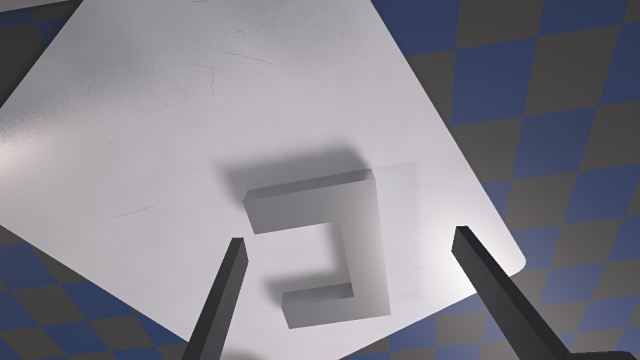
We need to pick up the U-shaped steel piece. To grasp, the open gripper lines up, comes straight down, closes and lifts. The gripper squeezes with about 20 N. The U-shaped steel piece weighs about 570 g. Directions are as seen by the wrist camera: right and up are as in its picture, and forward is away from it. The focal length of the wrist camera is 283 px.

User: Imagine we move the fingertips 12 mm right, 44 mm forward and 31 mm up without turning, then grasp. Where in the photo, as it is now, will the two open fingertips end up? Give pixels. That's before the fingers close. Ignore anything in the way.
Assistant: (285, 177) and (437, 169)

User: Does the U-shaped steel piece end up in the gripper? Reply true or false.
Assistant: false
